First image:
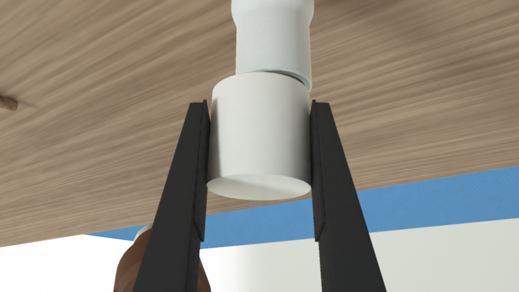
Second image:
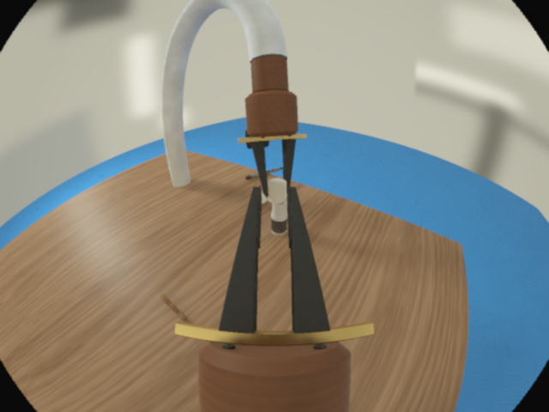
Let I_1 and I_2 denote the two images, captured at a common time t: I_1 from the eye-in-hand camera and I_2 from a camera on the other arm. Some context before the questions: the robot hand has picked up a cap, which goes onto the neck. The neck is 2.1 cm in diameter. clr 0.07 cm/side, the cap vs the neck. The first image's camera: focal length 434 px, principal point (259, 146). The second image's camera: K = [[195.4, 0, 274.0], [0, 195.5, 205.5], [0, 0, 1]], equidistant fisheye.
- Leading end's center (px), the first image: (260, 95)
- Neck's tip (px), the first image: (273, 88)
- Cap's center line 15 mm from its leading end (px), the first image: (259, 147)
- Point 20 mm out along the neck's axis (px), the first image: (274, 157)
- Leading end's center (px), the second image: (277, 198)
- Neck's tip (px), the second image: (279, 200)
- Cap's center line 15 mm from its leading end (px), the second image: (276, 189)
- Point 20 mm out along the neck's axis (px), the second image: (279, 187)
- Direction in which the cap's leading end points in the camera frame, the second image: [0.02, 0.83, 0.56]
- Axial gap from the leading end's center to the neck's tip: 2.4 mm
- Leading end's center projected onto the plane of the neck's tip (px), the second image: (277, 200)
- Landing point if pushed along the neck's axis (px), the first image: (260, 87)
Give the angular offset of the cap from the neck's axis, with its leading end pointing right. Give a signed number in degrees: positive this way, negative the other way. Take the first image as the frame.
+1
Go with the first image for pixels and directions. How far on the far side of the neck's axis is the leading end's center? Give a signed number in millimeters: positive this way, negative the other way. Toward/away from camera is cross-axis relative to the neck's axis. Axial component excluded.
-0.8
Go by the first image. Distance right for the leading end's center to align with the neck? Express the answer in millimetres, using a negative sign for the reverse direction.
+3.5
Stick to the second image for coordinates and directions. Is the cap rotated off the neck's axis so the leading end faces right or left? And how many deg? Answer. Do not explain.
1° right
